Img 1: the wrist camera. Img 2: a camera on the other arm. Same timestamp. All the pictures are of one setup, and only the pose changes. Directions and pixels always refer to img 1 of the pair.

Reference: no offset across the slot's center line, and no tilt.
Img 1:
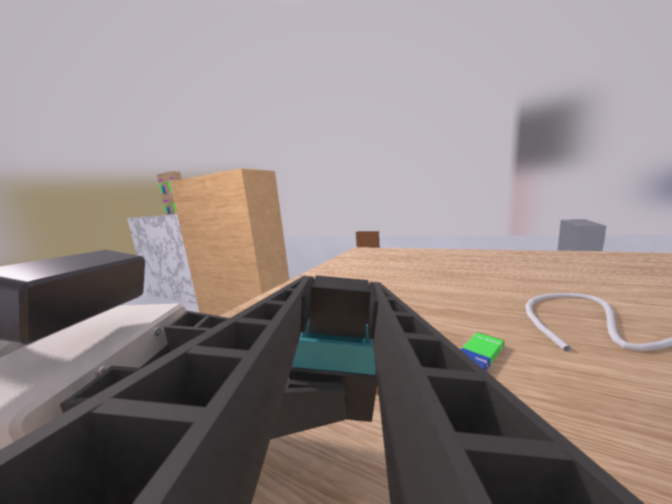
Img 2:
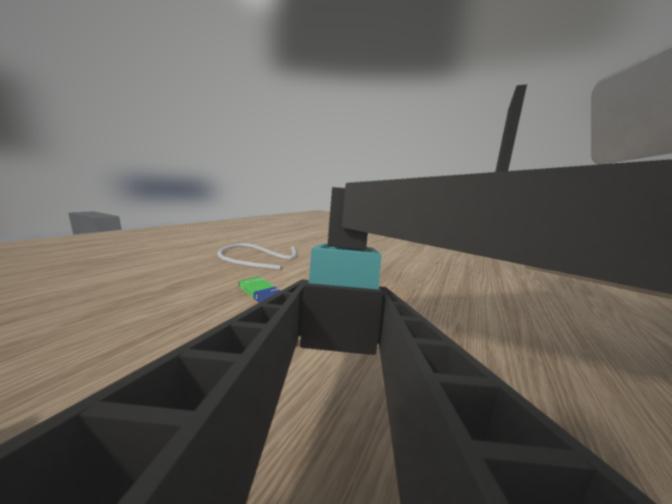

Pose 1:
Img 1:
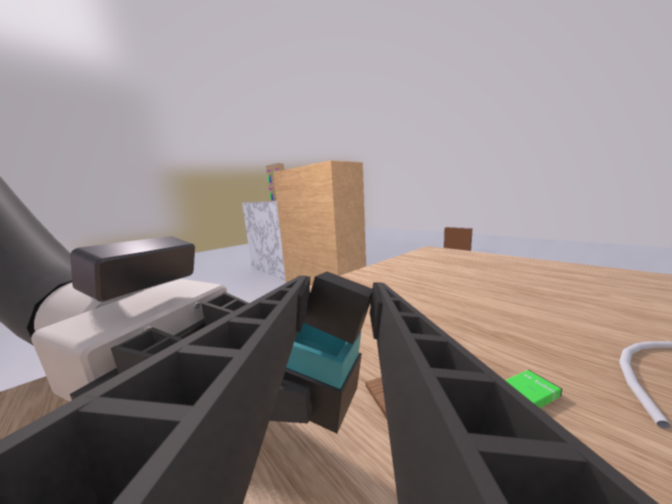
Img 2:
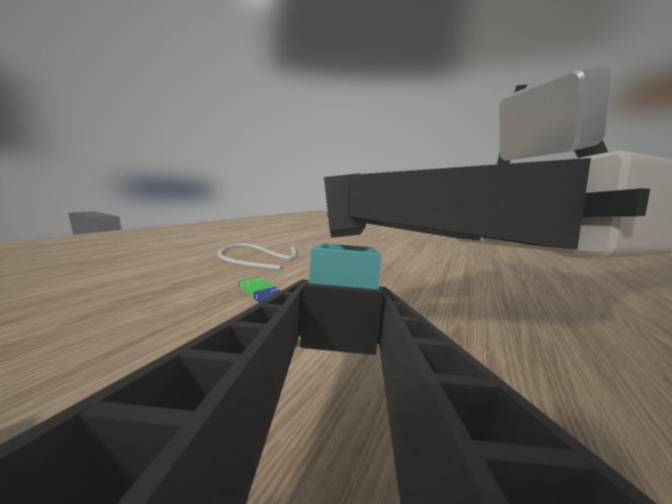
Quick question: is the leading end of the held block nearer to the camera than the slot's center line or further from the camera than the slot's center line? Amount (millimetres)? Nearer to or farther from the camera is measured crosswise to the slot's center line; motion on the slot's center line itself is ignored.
Nearer, 2.1 mm

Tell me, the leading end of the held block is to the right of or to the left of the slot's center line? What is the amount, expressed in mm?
Right, 6.5 mm

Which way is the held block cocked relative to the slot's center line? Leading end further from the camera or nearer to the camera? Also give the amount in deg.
Nearer, 8°

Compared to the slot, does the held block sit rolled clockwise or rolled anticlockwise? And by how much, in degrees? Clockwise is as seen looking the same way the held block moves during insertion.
Anticlockwise, 3°

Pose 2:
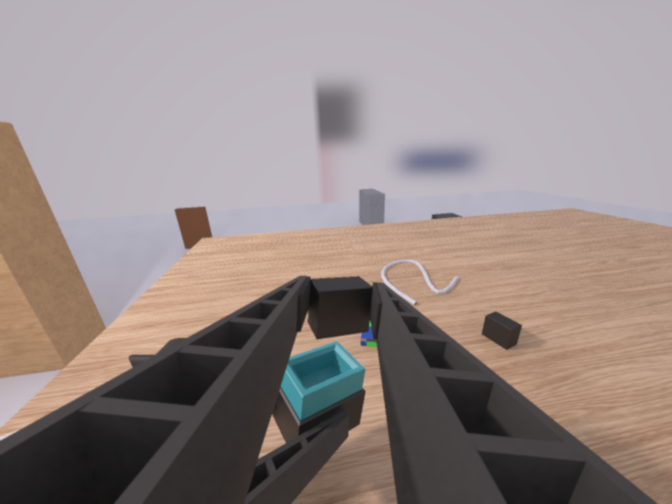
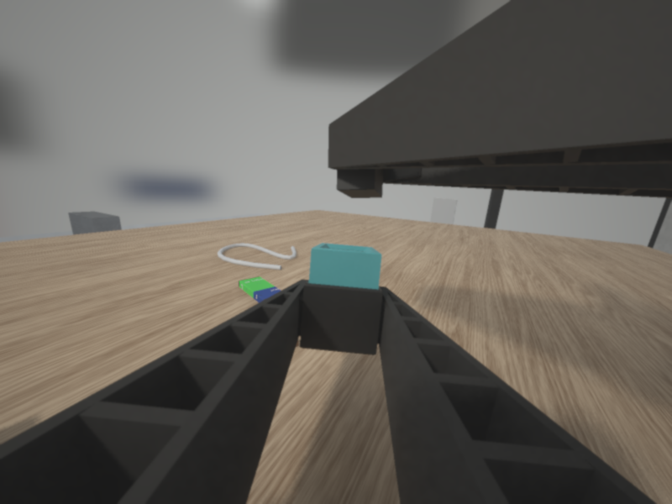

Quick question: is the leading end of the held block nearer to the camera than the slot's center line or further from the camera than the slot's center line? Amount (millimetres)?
Nearer, 1.6 mm

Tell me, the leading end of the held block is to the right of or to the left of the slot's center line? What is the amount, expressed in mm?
Right, 5.3 mm

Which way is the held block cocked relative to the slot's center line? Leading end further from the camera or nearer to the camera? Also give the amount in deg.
Nearer, 3°

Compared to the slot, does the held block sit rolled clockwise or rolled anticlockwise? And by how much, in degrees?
Clockwise, 14°

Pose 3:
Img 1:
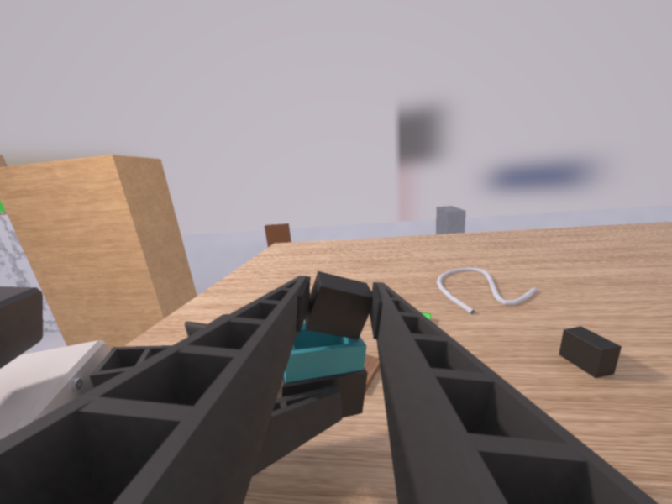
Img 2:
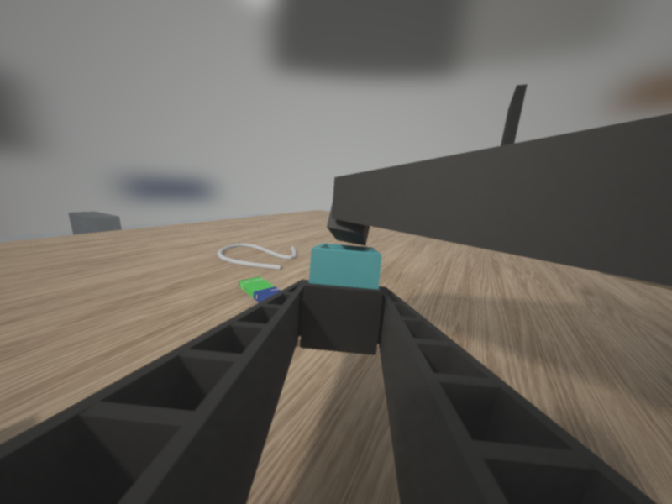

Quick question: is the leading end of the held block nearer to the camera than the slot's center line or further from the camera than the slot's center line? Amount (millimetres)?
Further, 1.2 mm

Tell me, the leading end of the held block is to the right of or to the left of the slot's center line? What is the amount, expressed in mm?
Right, 4.2 mm

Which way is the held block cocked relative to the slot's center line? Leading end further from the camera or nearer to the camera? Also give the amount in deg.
Further, 4°

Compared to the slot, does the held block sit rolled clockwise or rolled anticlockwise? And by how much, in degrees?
Clockwise, 8°
